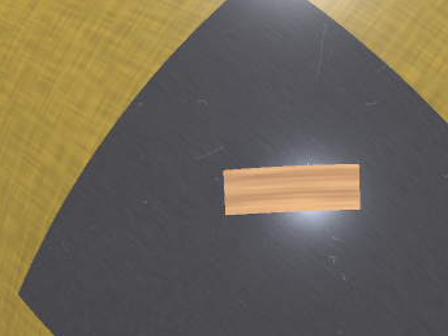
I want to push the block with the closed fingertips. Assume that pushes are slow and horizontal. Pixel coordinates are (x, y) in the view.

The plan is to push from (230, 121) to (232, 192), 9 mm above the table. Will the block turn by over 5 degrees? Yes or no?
Yes
